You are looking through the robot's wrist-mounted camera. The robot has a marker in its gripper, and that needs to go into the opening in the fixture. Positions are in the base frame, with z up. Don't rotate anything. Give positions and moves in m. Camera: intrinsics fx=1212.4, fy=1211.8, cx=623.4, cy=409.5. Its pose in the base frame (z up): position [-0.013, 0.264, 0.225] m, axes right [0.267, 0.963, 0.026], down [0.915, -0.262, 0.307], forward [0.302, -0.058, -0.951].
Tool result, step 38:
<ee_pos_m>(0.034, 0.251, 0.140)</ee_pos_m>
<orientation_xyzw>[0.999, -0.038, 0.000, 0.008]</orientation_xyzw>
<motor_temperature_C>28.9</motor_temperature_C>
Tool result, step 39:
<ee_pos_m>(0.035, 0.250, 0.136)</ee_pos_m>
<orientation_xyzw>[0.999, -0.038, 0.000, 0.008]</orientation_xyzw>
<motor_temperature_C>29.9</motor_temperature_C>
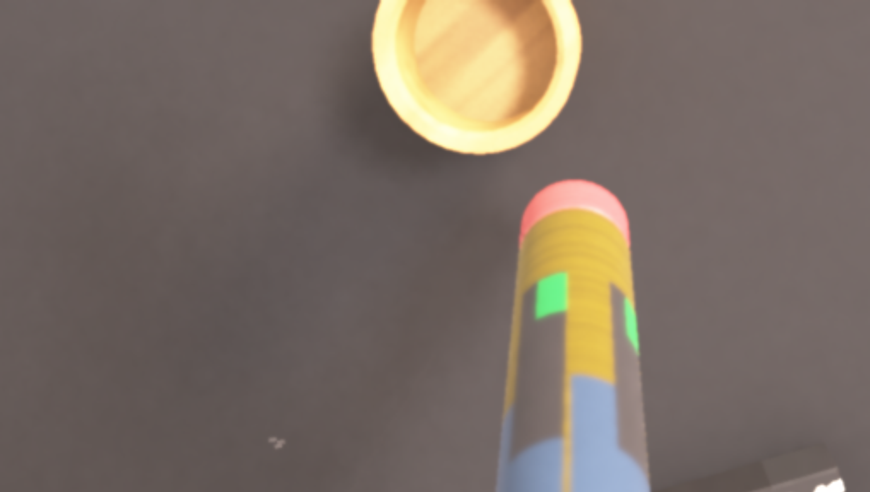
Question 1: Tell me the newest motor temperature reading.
29.9 C
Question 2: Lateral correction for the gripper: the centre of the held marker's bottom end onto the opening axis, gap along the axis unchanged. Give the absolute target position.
(0.008, 0.244, 0.136)
